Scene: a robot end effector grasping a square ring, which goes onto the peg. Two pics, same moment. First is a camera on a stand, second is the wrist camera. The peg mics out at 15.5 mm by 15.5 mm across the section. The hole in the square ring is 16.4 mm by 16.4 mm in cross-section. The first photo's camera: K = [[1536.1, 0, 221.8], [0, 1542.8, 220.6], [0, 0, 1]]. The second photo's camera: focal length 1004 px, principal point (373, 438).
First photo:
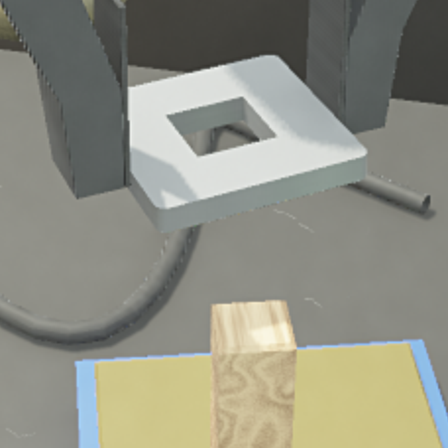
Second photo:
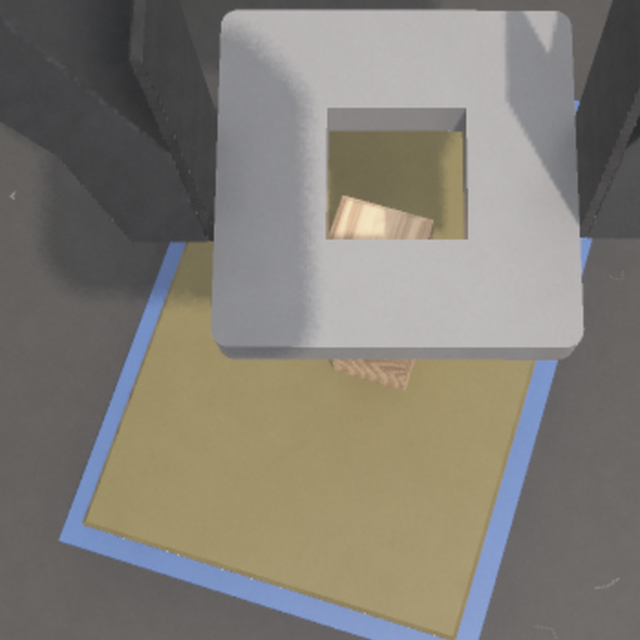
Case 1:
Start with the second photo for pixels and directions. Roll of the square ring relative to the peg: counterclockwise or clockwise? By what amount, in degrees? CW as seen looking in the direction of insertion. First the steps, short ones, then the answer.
Across its leading end, its midline runs from (222, 192) to (568, 193)
Matched to the peg, that would run from (232, 145) to (562, 241)
So it's rolled about 17° counterclockwise
Answer: 17 degrees counterclockwise
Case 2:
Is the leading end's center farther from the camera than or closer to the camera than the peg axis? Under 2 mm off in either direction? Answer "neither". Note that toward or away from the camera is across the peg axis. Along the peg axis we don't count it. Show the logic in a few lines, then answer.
The second photo: leading end at (395, 193), peg at (373, 248)
The first photo: leading end at (221, 150), peg at (253, 323)
Let g be the gap along the axis, d the offset away from the second photo's camera, and s the offset to the right in the second photo
s ≈ 3.4 mm
In the second photo it looks 6.3 mm out along the axis: 0.39 g + 0.92 d - 0.02 s = 6.3
In the first photo it looks 32.8 mm out along the axis: 0.77 g - 0.56 d - 0.3 s = 32.8
Solving: g = 37.4 mm, d = -8.9 mm
Answer: closer
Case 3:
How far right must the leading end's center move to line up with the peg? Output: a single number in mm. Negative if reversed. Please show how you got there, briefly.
Leading end at (395, 193), peg at (373, 248)
Gap along the axis ≈ 37.3 mm
Pushed straight on, it lands at (397, 299)
Its miss has a component of 21.4 px right
Scale that way ≈ 6.29 px/mm
Offset = 21.4 / 6.29 = 3.4 mm
Answer: -3.4
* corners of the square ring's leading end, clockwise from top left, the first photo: (82, 123), (274, 76), (370, 179), (159, 236)
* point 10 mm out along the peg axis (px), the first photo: (254, 284)
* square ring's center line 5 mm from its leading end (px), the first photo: (220, 128)
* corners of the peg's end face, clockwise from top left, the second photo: (346, 199), (425, 221), (401, 297), (320, 274)
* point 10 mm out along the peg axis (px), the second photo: (371, 221)
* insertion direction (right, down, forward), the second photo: [0.03, 0.21, 0.98]
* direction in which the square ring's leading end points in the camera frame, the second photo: [0.00, 0.19, 0.98]
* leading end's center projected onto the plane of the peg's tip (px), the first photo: (219, 302)
